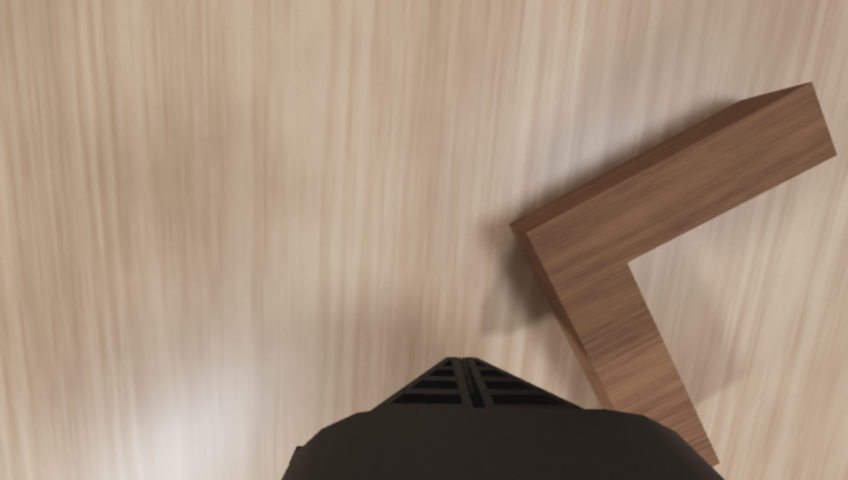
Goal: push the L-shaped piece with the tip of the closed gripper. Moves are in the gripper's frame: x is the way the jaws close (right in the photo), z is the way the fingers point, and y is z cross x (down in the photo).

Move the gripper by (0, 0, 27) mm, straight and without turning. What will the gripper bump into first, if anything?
The table

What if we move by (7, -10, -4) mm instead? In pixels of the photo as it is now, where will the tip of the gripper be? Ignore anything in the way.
(481, 354)
